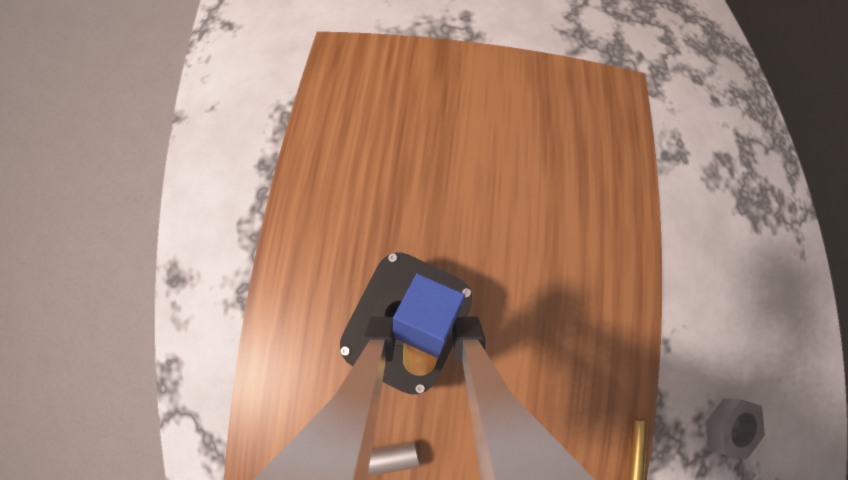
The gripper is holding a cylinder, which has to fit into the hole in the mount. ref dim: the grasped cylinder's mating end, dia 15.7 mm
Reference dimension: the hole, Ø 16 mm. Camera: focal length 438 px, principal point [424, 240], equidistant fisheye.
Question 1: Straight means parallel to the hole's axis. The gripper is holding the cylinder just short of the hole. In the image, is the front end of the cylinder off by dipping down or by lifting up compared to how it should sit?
down
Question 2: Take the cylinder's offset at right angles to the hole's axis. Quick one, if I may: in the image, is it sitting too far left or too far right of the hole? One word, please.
right
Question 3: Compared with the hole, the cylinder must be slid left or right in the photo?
Left
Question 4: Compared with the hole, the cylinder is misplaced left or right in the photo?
Right
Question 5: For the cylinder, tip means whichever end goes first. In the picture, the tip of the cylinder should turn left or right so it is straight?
right
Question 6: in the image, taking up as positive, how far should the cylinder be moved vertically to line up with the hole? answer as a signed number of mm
+20.7 mm
